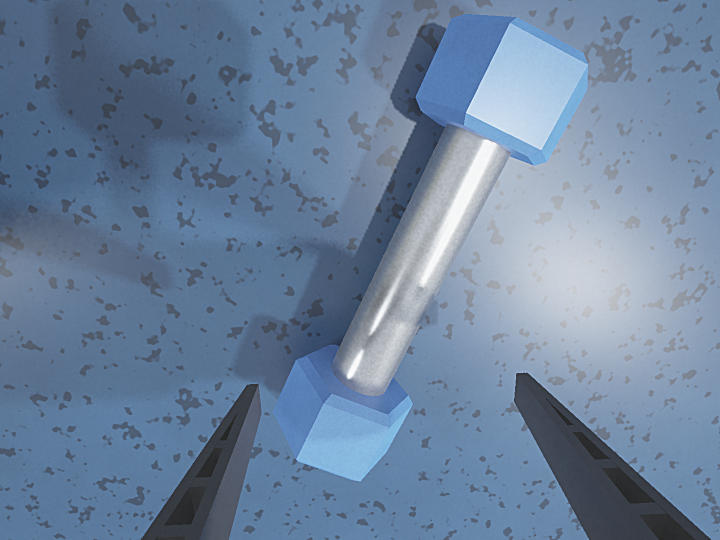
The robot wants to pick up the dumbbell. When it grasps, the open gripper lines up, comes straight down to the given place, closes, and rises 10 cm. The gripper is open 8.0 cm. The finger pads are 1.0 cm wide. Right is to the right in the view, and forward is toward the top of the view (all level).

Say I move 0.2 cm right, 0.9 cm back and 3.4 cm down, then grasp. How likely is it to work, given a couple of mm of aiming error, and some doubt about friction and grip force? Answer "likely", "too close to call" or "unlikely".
unlikely

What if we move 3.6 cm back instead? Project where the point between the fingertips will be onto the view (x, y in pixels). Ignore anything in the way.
[386, 485]

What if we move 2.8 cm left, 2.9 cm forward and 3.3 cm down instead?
[304, 272]

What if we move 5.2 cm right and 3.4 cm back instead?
[540, 476]

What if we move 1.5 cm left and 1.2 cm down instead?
[340, 373]

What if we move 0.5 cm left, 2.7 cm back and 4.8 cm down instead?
[366, 385]

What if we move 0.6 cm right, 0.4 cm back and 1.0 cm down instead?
[401, 385]

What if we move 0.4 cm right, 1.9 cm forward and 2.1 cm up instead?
[413, 373]

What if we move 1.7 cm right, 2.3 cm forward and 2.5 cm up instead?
[465, 365]
